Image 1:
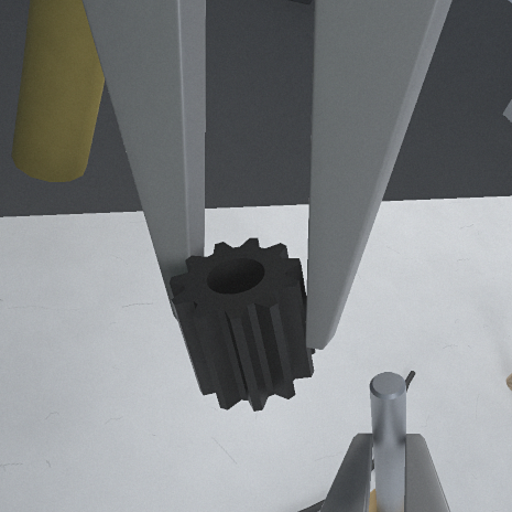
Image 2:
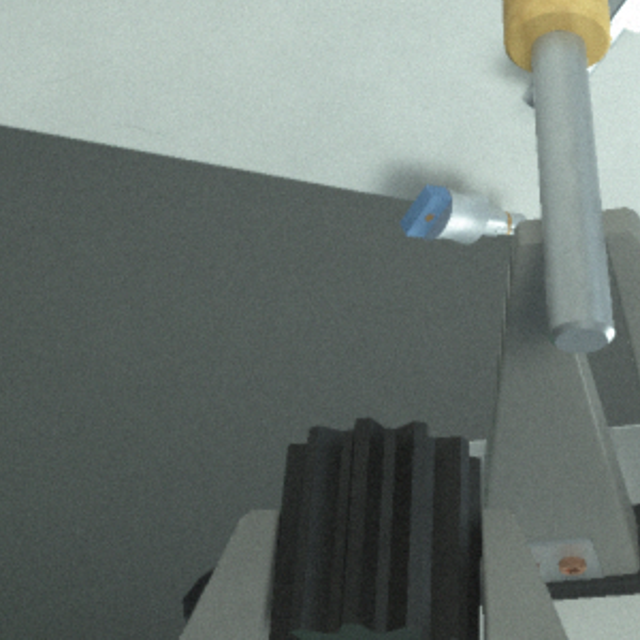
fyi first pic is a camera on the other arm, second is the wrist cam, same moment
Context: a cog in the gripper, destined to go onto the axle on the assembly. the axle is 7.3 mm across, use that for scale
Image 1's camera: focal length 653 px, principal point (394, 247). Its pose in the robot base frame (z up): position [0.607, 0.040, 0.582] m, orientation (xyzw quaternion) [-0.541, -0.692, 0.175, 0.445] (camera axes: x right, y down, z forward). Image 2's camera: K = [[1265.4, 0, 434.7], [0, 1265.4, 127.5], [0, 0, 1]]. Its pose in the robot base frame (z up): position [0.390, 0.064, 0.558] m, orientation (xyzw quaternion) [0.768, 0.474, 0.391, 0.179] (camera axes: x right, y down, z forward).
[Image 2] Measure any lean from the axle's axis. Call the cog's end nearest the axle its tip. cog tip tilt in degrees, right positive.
2
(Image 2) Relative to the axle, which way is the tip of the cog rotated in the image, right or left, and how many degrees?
Right, 2 degrees
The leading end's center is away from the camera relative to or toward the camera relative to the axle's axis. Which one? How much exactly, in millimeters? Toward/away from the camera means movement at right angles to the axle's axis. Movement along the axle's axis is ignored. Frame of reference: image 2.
9.1 mm away
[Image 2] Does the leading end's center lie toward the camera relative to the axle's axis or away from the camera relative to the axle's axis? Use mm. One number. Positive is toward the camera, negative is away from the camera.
-9.1
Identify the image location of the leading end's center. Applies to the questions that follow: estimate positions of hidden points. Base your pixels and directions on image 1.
(257, 365)
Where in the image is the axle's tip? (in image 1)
(387, 383)
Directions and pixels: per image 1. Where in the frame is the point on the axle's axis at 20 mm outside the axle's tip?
(384, 308)
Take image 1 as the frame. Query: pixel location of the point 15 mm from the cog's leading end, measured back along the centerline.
(242, 304)
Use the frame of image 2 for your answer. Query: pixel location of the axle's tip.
(581, 341)
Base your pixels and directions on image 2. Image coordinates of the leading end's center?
(383, 458)
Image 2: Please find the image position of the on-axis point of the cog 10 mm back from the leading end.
(379, 546)
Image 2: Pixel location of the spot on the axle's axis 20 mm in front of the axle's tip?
(595, 516)
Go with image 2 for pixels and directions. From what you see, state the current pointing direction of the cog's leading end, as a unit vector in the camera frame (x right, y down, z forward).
[0.03, -0.79, 0.61]
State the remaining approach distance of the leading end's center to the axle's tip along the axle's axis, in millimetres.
9.6 mm
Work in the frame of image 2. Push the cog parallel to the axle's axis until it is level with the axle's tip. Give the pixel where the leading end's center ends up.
(385, 381)
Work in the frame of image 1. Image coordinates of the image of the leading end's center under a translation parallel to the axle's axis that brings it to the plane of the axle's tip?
(264, 399)
